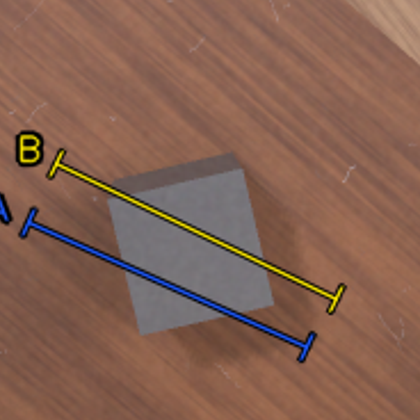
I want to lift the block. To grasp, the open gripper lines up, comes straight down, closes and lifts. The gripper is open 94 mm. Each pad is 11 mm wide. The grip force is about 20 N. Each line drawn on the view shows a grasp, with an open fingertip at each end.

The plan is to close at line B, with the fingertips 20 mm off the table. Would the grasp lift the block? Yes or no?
Yes
